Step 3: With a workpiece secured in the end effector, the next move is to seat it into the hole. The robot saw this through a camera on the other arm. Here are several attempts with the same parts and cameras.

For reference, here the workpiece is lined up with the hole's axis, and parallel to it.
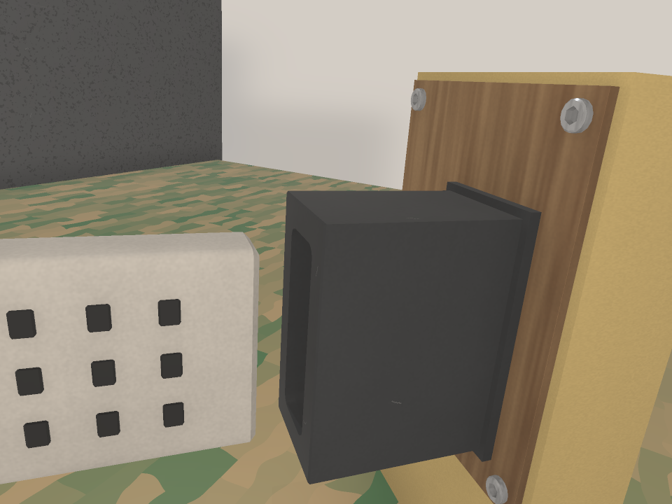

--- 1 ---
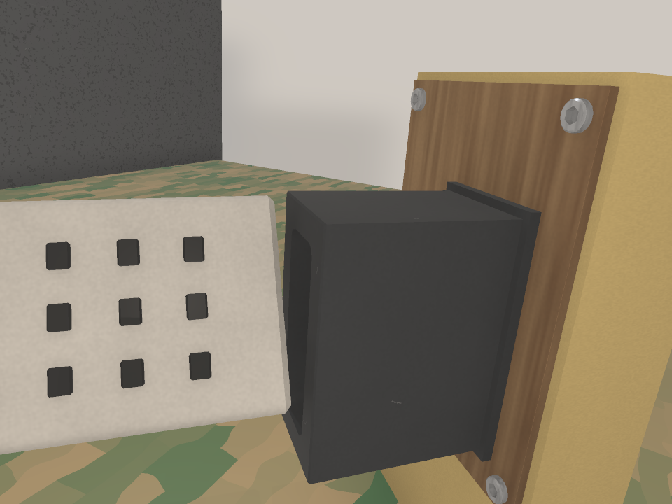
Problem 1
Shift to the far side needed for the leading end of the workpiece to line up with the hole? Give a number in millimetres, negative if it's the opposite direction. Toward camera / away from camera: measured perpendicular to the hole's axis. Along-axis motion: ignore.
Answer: 3.6

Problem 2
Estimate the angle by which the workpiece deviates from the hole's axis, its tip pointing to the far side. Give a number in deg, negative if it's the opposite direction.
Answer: -3.7

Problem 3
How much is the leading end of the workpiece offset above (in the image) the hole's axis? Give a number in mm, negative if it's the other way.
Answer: 7.1

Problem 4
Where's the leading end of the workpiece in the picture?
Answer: x=278, y=302

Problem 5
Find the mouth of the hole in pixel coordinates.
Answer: x=296, y=333

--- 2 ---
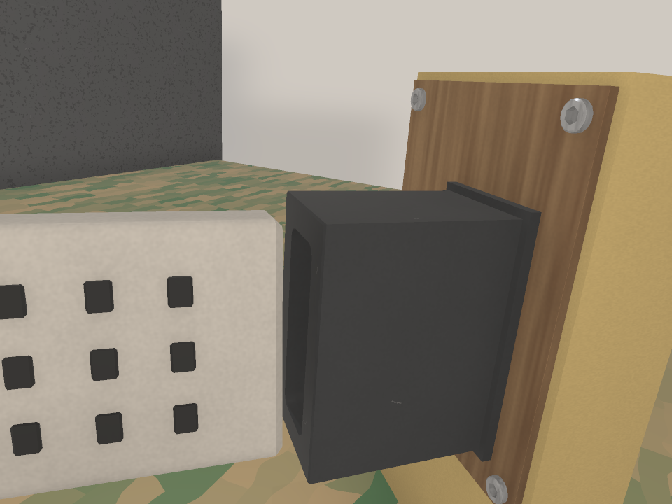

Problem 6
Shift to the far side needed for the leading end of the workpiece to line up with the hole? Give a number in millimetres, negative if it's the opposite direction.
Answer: 16.2

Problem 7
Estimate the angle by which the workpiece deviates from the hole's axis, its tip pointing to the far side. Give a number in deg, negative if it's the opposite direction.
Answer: -2.8

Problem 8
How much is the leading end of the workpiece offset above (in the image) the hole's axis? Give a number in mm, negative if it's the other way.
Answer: 0.8

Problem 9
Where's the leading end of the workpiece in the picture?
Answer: x=276, y=331

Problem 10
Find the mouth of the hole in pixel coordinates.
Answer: x=296, y=333

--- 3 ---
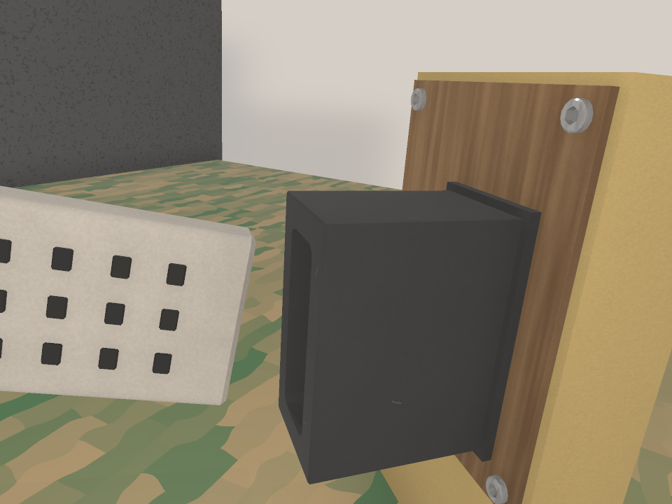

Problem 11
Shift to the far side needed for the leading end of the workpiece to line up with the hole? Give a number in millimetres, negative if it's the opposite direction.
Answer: -21.5

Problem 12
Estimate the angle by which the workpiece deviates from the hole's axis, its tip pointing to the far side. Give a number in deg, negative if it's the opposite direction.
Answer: -1.0

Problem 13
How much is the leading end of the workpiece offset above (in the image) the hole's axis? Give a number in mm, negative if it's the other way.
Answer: 5.3

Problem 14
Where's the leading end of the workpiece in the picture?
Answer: x=239, y=316

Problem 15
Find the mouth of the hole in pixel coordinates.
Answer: x=296, y=333
